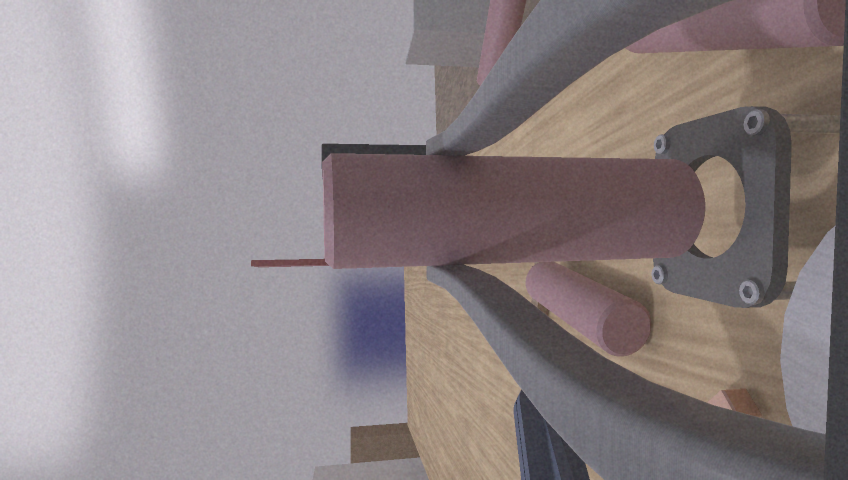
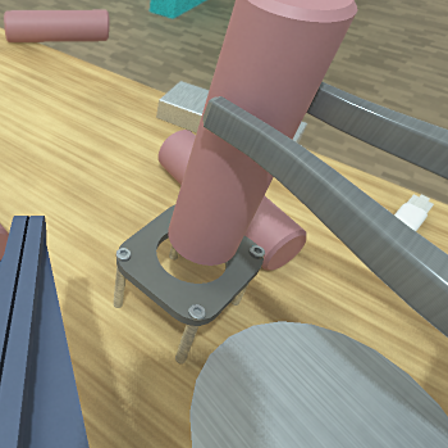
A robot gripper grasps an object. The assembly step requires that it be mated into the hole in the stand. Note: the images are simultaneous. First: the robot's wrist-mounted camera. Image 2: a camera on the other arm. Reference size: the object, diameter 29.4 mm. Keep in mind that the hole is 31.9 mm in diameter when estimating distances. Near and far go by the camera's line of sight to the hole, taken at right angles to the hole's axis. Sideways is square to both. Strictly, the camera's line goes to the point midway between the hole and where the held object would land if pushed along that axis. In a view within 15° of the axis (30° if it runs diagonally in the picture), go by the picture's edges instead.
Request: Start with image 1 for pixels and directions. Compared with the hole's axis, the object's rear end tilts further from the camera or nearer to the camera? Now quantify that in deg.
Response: Nearer, 3.4 degrees
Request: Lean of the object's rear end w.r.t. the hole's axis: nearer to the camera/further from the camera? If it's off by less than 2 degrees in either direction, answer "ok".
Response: Nearer
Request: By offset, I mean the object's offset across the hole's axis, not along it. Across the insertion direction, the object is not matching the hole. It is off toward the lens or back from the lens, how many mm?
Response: Toward the lens, 2.6 mm.
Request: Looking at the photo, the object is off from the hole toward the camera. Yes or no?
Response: Yes
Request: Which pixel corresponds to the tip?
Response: (673,208)
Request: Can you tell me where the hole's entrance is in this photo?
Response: (704,207)
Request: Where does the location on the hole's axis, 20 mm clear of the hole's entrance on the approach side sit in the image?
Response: (645,207)
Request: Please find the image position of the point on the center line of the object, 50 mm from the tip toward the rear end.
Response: (517,210)
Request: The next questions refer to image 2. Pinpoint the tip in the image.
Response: (201,239)
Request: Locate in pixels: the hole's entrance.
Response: (191,254)
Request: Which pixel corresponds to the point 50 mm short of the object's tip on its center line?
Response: (237,149)
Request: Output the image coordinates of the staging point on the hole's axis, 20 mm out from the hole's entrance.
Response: (200,224)
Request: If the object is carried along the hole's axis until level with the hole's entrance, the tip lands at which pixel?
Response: (195,258)
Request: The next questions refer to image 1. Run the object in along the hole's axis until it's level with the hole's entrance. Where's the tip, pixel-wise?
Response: (710,208)
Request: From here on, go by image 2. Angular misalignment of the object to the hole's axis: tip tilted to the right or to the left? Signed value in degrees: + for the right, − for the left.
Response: -3.0
